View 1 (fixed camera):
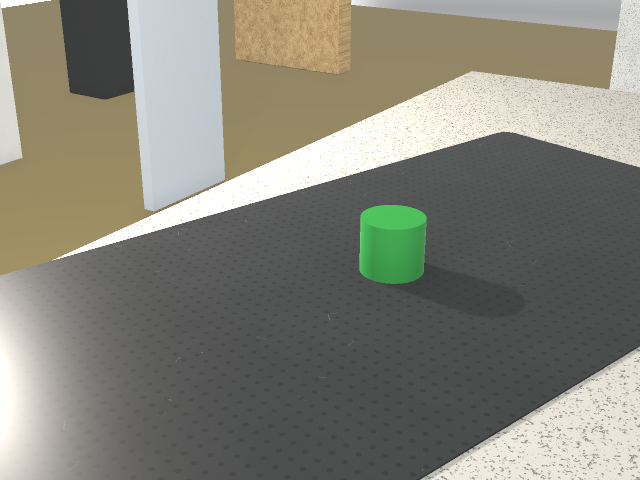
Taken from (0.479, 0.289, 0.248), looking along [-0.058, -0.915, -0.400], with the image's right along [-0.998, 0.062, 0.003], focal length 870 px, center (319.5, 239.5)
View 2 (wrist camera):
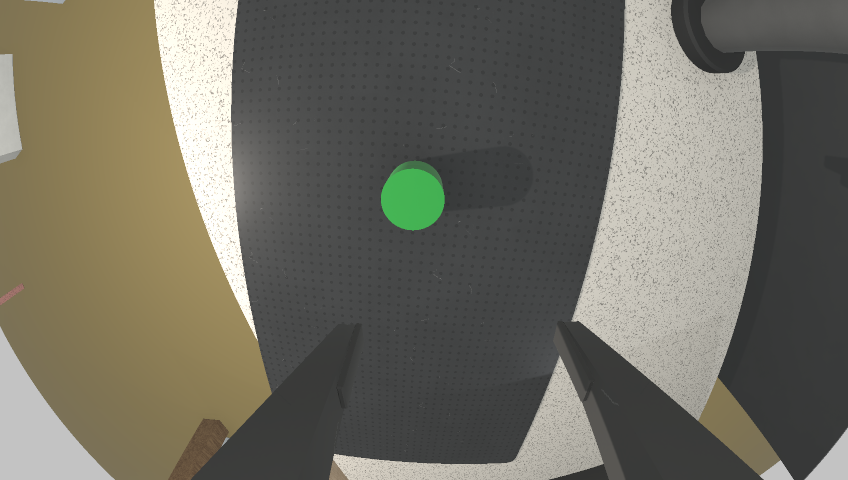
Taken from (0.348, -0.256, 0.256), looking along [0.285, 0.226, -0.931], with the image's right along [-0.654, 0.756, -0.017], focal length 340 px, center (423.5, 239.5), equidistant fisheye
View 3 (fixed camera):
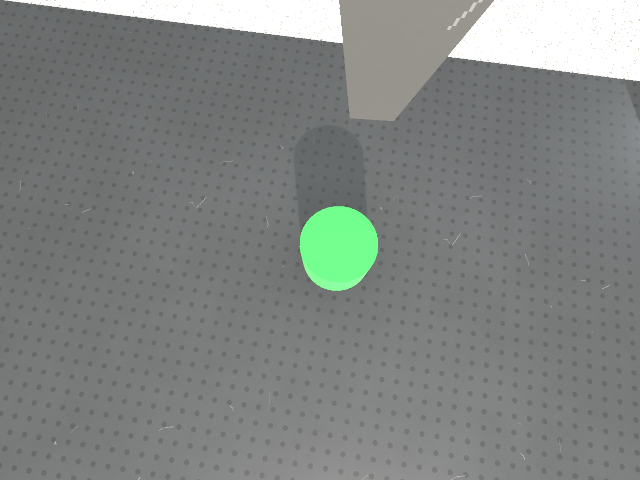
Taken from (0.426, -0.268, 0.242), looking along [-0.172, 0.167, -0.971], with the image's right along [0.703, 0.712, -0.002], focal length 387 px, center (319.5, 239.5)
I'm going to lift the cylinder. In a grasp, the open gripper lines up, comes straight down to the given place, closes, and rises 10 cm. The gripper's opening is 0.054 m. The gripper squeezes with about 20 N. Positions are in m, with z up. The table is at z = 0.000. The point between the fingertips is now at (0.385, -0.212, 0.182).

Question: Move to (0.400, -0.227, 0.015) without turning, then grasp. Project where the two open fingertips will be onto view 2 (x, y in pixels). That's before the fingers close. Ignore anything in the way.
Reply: (375, 193) and (448, 193)

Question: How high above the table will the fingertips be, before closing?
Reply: 0.015 m

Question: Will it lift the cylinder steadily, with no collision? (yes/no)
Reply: yes

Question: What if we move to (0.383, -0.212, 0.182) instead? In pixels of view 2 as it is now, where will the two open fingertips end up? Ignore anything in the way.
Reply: (366, 330) and (558, 327)

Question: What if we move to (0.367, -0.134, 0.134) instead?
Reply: (541, 333) and (636, 324)
